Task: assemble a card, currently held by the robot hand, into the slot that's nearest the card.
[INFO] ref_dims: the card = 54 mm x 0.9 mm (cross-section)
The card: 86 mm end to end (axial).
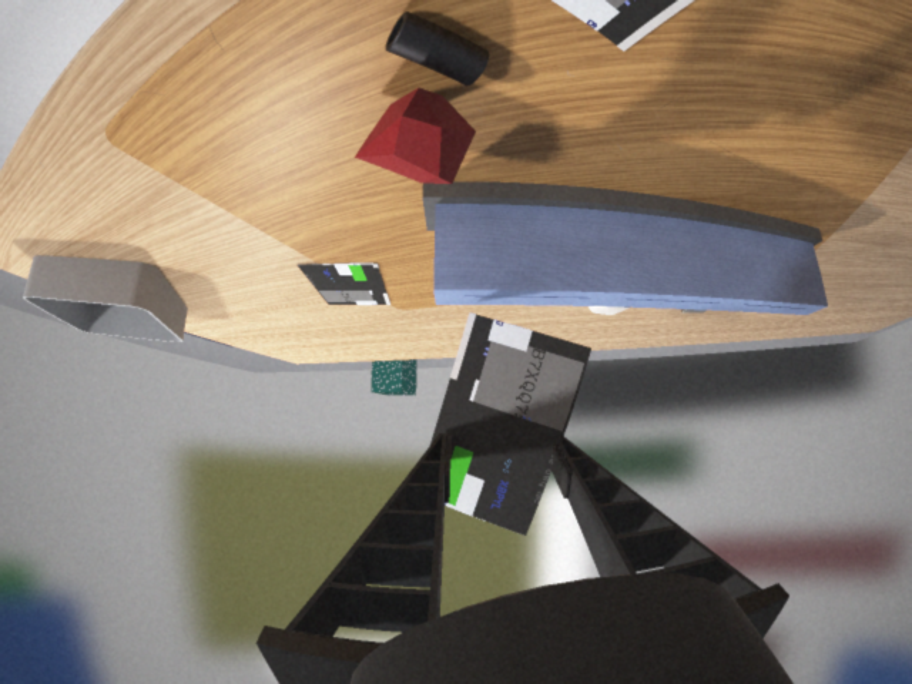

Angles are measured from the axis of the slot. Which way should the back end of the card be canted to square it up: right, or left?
It should be canted right.
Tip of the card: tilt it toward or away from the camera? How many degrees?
Away, 11°
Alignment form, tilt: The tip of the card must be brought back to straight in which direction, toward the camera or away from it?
The tip must be brought back 11° away from the camera.
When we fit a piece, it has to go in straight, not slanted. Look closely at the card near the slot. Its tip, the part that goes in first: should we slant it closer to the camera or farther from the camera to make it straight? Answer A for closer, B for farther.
B
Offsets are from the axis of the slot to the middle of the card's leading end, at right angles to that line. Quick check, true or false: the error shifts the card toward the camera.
False
